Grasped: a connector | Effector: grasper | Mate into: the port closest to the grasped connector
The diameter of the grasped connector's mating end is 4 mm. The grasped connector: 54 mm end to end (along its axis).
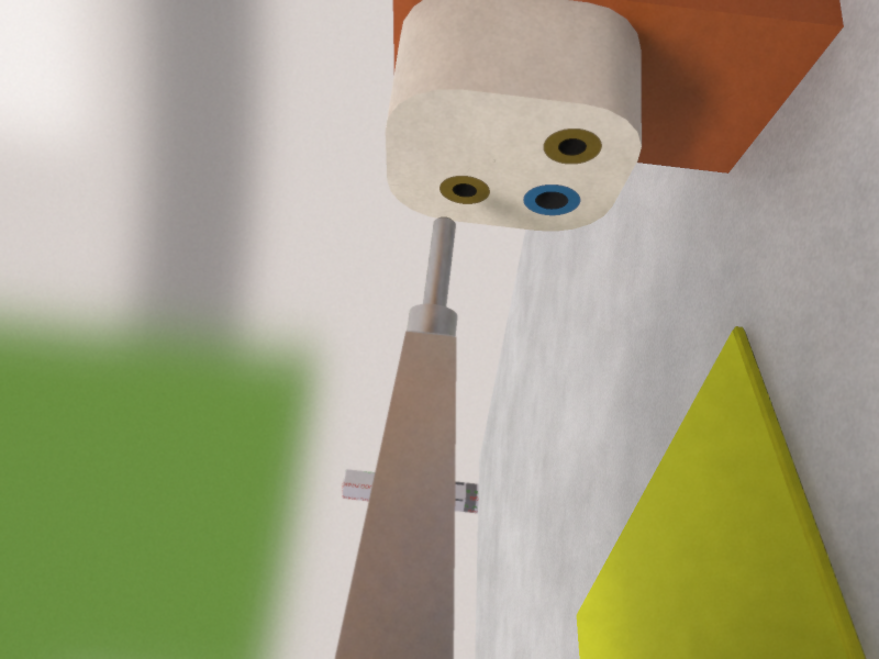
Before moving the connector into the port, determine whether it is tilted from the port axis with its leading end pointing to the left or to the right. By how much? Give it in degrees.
0°

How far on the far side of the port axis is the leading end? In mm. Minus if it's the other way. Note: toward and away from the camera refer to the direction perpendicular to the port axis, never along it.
-2

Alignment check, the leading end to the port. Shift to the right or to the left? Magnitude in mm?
Right, 3 mm

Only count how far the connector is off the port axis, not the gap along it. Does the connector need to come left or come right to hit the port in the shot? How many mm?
Right, 3 mm

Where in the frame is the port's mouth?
(464, 190)

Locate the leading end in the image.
(445, 221)

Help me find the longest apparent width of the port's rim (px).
25 px

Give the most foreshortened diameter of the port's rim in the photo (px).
14 px

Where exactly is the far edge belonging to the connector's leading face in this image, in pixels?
(444, 225)

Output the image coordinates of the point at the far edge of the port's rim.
(463, 196)

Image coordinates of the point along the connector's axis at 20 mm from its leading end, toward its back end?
(432, 325)

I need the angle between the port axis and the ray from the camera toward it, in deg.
57°

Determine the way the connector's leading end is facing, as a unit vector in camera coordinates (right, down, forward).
[0.11, -0.92, 0.38]

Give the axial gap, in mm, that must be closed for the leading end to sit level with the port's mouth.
8 mm

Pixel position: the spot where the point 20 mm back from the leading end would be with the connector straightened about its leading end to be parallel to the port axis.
(433, 326)

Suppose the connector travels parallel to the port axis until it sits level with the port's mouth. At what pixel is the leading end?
(449, 182)
